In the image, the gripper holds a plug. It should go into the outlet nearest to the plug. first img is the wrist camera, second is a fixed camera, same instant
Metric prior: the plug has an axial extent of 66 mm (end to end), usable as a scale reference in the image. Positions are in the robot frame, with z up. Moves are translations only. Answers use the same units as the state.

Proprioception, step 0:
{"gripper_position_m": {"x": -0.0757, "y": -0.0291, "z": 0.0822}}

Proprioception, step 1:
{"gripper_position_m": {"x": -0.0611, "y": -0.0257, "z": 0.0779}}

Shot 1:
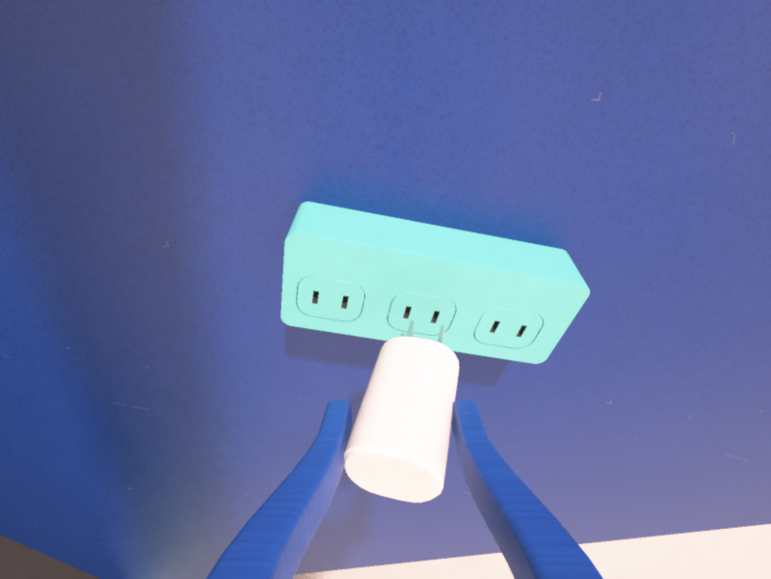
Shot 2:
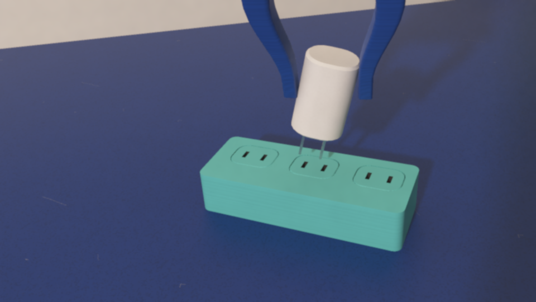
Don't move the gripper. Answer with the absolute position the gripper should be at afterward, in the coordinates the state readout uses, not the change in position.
{"x": -0.0611, "y": -0.0257, "z": 0.0779}
